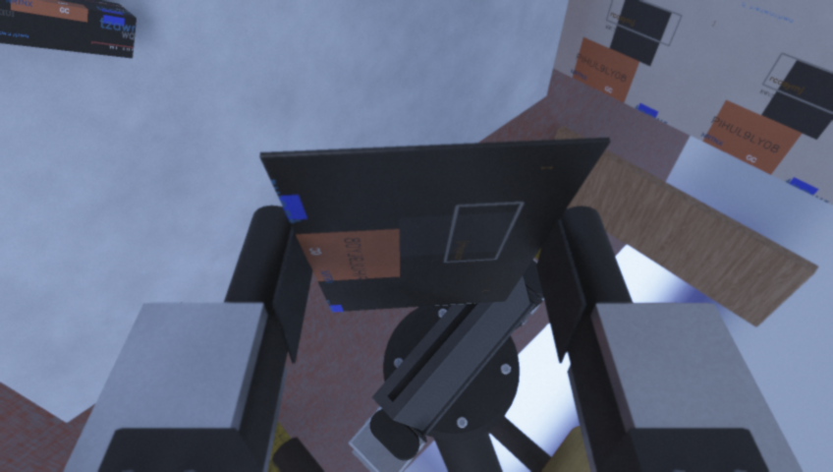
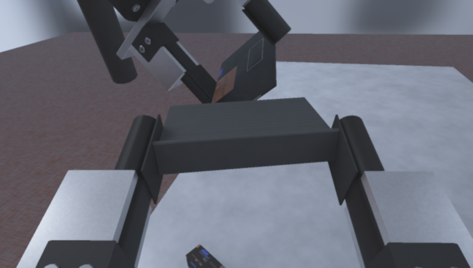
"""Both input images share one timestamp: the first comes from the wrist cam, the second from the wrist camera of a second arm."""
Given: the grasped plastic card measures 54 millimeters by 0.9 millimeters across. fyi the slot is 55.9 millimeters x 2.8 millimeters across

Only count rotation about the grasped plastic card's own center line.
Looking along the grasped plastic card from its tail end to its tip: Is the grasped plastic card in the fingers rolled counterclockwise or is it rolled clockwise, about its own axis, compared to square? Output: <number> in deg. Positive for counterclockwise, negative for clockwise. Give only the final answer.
4.1
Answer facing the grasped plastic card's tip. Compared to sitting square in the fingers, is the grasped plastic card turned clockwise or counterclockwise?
clockwise
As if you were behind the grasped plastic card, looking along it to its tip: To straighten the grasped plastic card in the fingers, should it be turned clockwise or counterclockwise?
clockwise
